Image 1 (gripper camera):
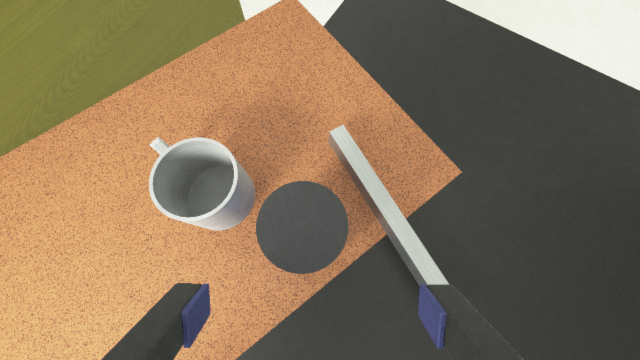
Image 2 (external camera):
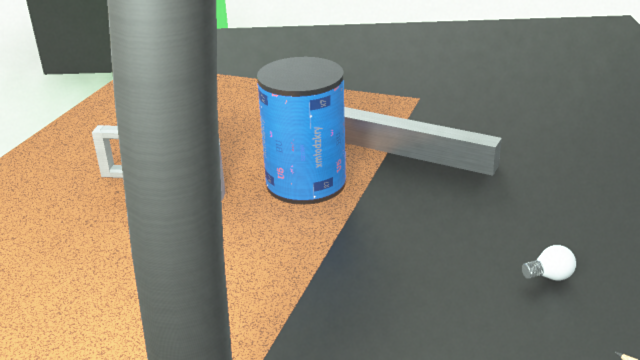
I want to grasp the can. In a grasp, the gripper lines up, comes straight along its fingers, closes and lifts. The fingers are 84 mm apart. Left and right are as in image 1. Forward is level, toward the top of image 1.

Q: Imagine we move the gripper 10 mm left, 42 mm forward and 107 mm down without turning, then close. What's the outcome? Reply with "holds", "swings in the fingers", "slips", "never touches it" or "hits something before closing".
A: holds

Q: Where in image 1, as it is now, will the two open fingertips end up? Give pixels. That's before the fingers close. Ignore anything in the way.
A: (252, 226) and (354, 227)

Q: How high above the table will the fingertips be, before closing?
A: 103 mm

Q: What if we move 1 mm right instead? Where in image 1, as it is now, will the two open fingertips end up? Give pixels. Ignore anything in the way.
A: (213, 298) and (421, 299)

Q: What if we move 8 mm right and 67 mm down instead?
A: (262, 285) and (393, 285)

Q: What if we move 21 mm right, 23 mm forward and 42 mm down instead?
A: (278, 245) and (423, 246)
